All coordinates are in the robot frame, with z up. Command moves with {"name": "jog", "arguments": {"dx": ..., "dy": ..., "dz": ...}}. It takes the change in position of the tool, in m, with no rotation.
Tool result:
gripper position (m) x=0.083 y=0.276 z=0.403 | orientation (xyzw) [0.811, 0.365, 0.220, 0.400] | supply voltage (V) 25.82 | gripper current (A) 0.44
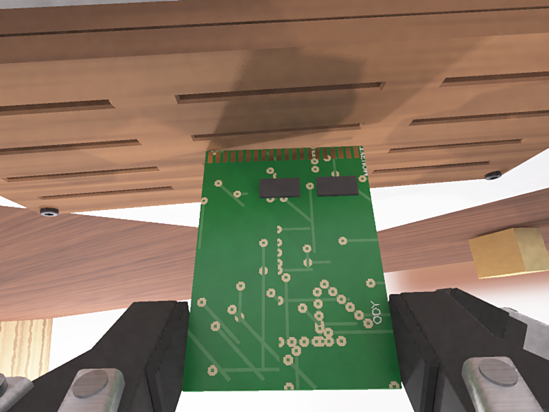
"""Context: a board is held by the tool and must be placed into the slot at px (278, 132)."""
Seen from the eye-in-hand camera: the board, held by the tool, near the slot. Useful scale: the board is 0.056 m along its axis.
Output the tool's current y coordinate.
0.276
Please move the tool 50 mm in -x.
{"name": "jog", "arguments": {"dx": -0.050, "dy": 0.000, "dz": 0.000}}
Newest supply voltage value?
25.82 V
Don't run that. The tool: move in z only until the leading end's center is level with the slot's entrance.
{"name": "jog", "arguments": {"dx": 0.000, "dy": 0.000, "dz": -0.002}}
